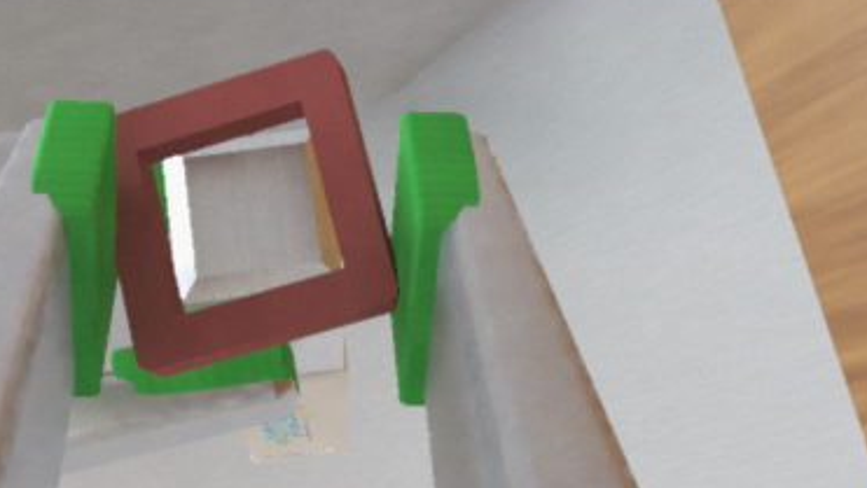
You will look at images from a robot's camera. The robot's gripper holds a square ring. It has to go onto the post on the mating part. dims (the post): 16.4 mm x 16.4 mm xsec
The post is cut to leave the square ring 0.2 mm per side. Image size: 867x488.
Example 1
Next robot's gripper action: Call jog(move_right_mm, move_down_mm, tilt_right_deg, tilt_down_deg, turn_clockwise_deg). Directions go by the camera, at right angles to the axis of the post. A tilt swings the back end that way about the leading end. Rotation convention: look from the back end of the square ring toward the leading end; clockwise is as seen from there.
jog(-0.2, -1.8, 11, -2, 6)
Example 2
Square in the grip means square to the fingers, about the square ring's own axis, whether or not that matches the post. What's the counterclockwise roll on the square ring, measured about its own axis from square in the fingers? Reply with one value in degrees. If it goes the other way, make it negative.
15
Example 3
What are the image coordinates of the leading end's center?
[250, 219]
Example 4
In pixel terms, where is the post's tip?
[250, 209]
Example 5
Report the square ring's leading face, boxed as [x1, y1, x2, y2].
[104, 62, 409, 380]
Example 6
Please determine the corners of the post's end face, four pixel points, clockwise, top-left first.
[181, 158], [304, 142], [320, 261], [195, 278]
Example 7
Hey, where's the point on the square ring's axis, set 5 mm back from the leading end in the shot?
[237, 208]
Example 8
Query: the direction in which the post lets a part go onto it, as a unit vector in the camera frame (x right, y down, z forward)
[0.03, 0.29, 0.96]
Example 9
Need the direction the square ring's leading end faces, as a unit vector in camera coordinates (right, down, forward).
[0.23, 0.26, 0.94]
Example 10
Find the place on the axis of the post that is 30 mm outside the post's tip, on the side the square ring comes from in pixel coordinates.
[229, 113]
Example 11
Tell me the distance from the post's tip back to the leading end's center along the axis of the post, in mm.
3
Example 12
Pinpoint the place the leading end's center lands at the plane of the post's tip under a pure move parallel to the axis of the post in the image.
[252, 226]
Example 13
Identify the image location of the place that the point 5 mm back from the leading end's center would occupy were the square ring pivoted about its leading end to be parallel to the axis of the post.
[247, 206]
